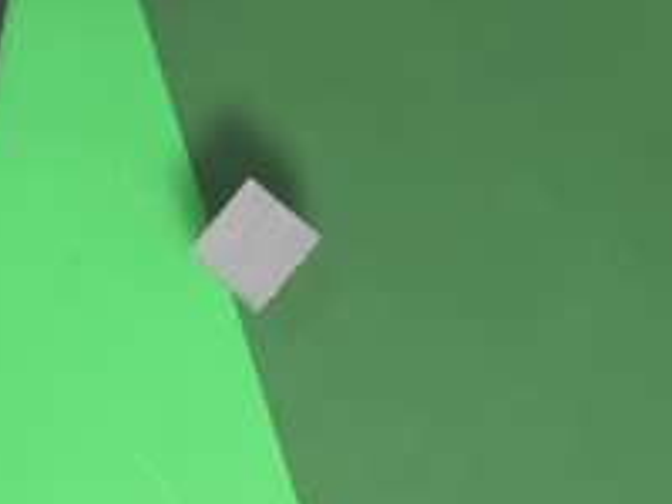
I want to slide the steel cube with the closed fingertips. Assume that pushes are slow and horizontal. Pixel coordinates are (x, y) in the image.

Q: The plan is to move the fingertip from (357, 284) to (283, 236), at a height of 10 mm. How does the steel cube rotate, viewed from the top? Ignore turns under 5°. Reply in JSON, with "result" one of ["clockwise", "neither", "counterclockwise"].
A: {"result": "counterclockwise"}
